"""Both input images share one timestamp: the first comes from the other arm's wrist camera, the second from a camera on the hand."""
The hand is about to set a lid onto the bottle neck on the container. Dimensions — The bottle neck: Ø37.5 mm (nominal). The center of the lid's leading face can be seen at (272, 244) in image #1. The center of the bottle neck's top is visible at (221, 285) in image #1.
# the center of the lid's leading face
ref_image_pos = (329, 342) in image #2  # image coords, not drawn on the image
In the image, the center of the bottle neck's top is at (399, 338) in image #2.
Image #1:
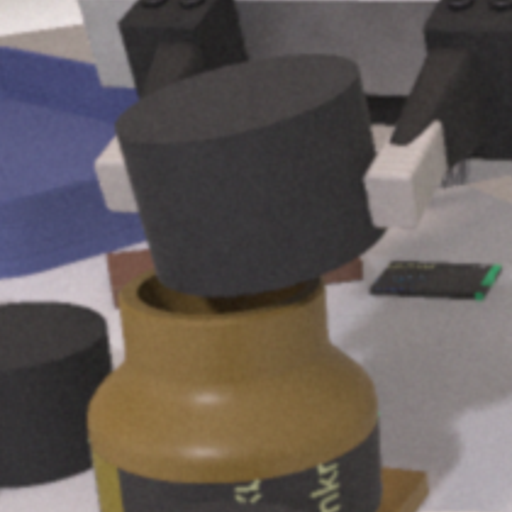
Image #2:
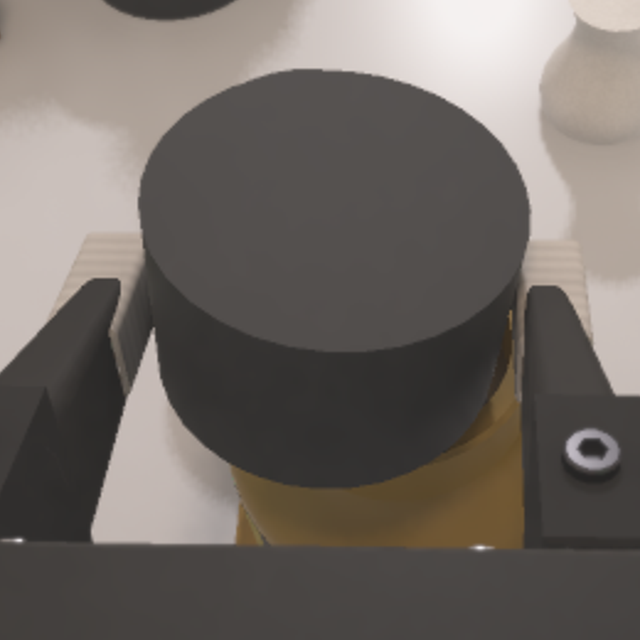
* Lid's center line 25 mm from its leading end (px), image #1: (239, 107)
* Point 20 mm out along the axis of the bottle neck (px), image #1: (211, 174)
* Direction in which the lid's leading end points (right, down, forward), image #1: [0.21, 0.83, 0.52]
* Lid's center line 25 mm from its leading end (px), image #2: (338, 207)
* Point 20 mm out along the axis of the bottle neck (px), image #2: (393, 252)
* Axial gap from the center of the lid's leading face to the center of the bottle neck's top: 6.5 mm
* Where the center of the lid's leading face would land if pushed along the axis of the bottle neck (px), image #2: (334, 367)
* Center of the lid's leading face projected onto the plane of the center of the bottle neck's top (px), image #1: (275, 280)
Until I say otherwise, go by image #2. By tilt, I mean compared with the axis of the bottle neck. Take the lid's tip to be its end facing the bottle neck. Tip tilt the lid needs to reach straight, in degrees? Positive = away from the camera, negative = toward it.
+5.4°
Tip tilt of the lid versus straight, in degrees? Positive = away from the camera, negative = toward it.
-5.4°
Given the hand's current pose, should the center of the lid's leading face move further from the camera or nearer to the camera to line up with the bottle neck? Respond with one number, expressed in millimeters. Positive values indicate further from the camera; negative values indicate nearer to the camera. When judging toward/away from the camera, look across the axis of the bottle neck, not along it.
3.3
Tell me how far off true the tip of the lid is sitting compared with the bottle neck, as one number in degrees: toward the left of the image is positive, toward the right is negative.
7.8°
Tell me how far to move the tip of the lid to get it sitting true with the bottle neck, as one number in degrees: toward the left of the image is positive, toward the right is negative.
-7.8°
